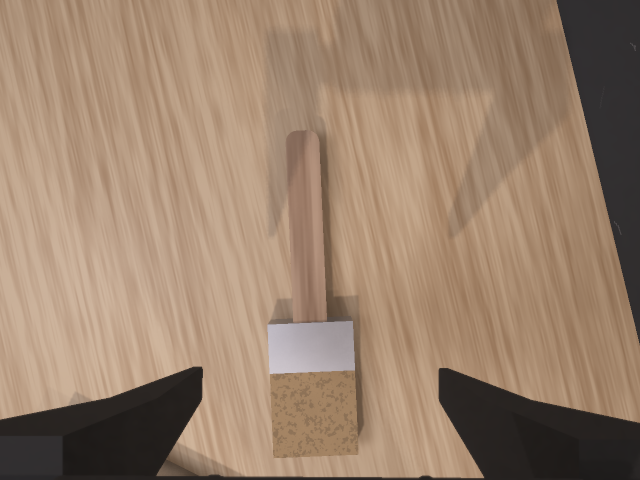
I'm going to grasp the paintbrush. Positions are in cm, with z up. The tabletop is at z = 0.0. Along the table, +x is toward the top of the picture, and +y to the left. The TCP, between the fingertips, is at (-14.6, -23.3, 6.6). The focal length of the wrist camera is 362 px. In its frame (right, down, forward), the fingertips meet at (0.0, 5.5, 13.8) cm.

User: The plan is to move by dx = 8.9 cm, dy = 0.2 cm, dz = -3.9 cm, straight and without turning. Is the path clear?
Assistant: Yes.

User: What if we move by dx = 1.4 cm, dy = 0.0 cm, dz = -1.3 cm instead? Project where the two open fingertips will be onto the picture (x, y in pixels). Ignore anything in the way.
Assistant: (212, 336) and (428, 337)

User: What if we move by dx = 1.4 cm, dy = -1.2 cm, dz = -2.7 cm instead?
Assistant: (248, 329) and (445, 330)

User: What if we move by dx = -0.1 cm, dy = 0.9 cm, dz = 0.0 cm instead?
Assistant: (180, 383) and (416, 385)

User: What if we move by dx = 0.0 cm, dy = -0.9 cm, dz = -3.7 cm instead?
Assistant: (247, 353) and (433, 354)

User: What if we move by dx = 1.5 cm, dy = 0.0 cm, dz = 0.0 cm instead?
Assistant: (202, 343) and (438, 345)
